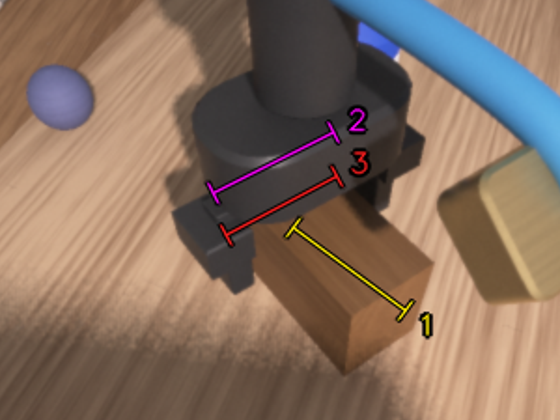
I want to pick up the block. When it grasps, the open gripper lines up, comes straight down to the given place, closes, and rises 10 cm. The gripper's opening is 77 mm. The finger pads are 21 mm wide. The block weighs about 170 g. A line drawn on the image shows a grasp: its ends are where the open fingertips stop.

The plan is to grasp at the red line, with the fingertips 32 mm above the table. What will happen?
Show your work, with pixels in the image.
Open fingertips: (226, 235) and (336, 176)
Way in: clear.
The fingers overlap it by 28 mm from their tips.
Width at the pads: 49 mm
Once gripped, the pads press on it head-on.
Weight: about 170 g
Center of mass: (327, 262), 45 mm horizontally from the middle of where it's gripped
The pads can hold that.
Answer: It's held firmly, and lifts cleanly.
